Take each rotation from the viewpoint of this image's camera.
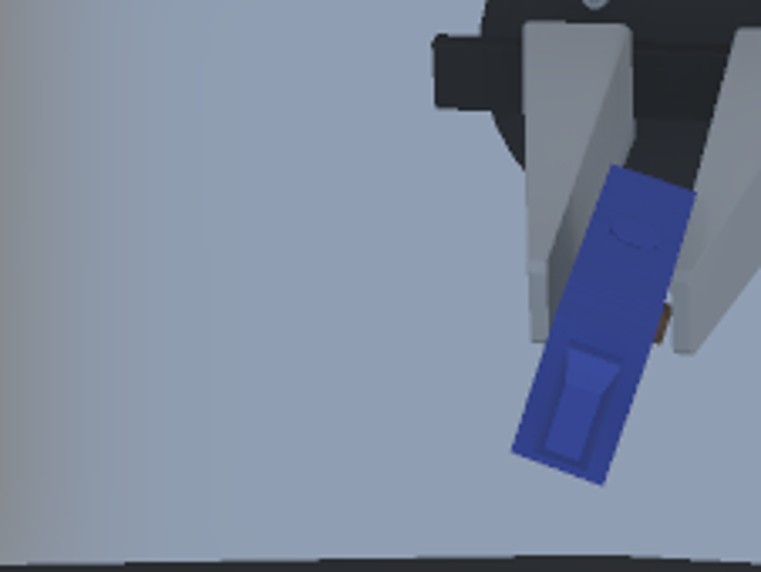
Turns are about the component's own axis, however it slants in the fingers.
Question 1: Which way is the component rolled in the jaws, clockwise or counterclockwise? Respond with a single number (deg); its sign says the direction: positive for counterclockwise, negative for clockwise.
-18
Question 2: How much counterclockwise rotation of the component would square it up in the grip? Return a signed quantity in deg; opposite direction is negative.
18
